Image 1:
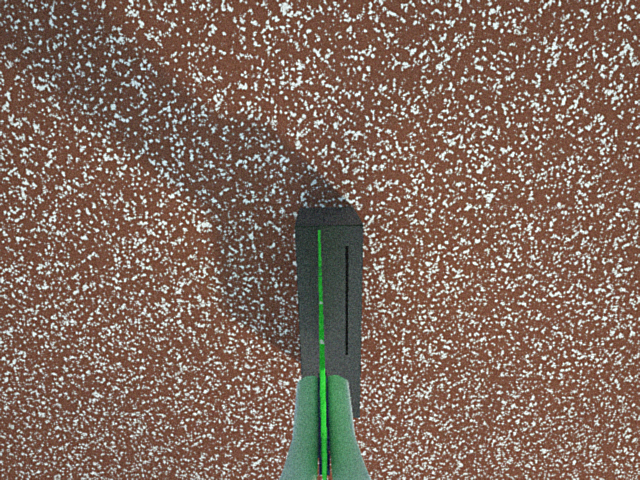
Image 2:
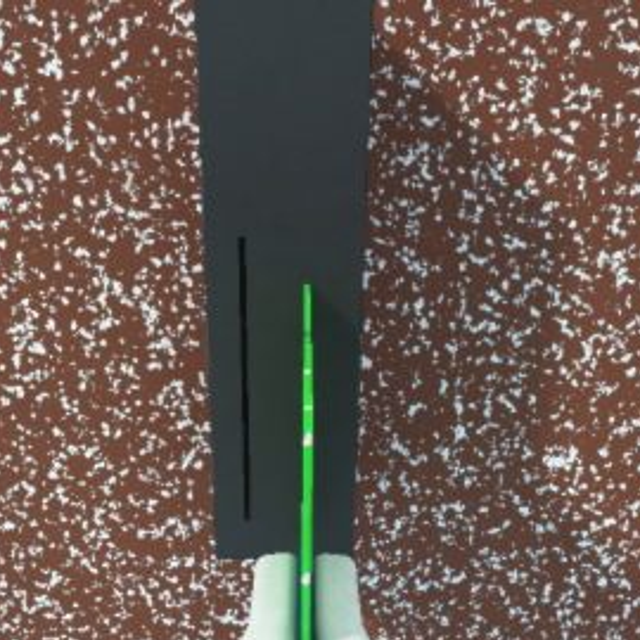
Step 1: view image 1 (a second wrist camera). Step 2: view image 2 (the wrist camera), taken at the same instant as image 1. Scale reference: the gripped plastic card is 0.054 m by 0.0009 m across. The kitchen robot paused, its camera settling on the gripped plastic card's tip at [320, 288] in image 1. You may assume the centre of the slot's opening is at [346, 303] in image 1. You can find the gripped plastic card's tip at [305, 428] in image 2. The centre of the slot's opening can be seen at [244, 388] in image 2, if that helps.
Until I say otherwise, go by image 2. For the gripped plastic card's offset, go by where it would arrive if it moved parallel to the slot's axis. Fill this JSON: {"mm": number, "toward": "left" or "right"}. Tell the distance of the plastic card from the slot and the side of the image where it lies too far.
{"mm": 12.4, "toward": "right"}
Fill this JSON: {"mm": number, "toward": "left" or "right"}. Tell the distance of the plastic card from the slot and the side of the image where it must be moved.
{"mm": 12.4, "toward": "left"}
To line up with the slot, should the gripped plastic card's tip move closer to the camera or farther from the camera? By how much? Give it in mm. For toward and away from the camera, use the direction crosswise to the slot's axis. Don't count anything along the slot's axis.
Closer, 6.2 mm
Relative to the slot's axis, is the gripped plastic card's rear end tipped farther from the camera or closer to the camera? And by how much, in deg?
0 degrees
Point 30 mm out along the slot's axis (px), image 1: [354, 343]
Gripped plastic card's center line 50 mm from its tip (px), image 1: [322, 363]
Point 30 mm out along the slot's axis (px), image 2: [233, 438]
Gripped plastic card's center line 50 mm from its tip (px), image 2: [305, 533]
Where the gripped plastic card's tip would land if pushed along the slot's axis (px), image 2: [305, 428]
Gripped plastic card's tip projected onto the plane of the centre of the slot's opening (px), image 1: [320, 288]
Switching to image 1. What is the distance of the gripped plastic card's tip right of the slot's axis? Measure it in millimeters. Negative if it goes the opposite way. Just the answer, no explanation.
-10.9
